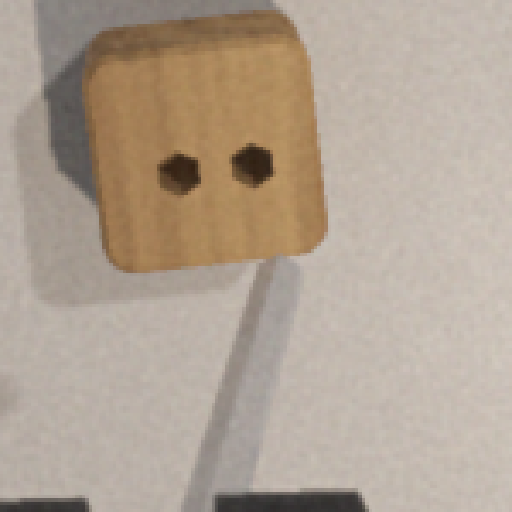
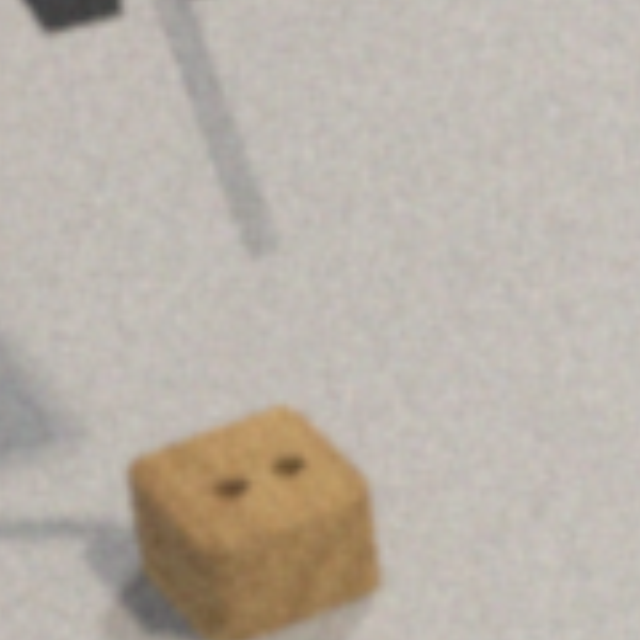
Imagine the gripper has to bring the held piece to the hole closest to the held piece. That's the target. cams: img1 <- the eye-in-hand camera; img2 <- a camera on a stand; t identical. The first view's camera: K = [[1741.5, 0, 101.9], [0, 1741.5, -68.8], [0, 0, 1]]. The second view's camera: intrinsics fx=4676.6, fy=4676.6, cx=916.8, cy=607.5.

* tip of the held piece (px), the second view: (262, 247)
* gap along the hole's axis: 32 mm
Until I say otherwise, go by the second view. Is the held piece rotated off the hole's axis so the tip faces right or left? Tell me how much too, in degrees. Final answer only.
right, 9 deg
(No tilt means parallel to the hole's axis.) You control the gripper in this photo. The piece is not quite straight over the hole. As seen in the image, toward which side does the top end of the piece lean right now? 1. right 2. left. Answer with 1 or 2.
2
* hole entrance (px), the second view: (287, 466)
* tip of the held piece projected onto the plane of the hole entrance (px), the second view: (292, 468)
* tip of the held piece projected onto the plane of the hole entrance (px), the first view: (256, 173)
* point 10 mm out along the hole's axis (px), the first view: (258, 192)
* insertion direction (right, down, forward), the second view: [0.03, 0.80, 0.60]
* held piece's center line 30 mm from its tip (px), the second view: (194, 61)
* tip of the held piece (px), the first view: (280, 274)
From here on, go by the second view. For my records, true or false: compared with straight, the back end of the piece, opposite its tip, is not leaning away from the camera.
True
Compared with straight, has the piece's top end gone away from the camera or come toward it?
Toward
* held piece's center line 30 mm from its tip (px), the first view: (227, 461)
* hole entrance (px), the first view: (252, 165)
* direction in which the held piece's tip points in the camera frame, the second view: [0.16, 0.65, 0.74]
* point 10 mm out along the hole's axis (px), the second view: (278, 399)
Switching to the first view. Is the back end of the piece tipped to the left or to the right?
left
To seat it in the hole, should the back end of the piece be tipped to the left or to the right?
right
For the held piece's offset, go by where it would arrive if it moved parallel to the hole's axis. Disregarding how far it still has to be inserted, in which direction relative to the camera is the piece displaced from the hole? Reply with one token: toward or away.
away
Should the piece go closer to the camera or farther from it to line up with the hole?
Closer
